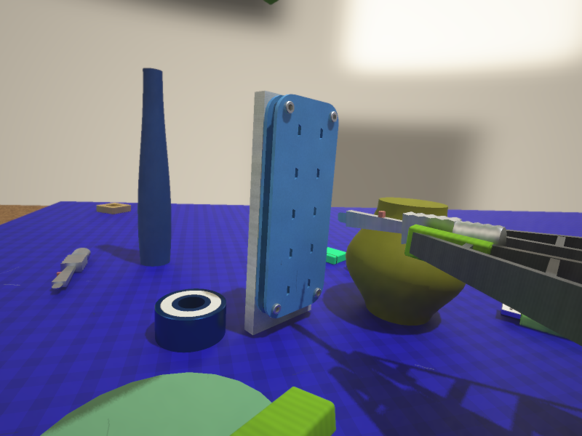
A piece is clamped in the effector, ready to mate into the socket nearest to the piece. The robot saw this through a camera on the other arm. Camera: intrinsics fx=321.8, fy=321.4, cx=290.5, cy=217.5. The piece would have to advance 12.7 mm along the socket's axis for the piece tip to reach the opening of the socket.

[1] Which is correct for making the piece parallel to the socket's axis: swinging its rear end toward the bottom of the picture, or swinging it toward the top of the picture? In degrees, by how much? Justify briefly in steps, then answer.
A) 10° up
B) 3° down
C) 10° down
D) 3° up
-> Tip at (338, 216)
50 mm back along its center line: (455, 235)
If it were straight, that would be at (459, 243)
The difference has a component of 6.7 px toward the top of the picture
At about 3.03 px/mm, that's 6.7 / 3.03 = 2.2 mm
Its rear end leans asin(2.2 / 50) = 3° that way, so its tip points toward the bottom of the picture
=> B
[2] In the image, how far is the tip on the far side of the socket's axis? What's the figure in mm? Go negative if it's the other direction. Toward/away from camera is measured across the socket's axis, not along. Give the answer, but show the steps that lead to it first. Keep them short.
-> Tip at (338, 216), socket at (314, 211)
Gap along the axis ≈ 12.7 mm
Pushed straight in, it lands at (316, 211)
Its miss has a component of 1.5 px to the far side
Scale that way ≈ 1.36 px/mm
Offset = 1.5 / 1.36 = 1.1 mm
=> 1.1
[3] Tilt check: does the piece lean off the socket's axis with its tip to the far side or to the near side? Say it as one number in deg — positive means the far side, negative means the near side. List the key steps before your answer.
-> If it were straight, the piece would be seen about 55° from end-on
It's seen about 50° from end-on
Its rear end leans 55 - 50 = 5° to the near side, so its tip points to the far side
=> 5
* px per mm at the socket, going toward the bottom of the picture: 2.1
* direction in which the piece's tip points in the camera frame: [-0.65, -0.13, 0.75]
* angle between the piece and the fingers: 10°
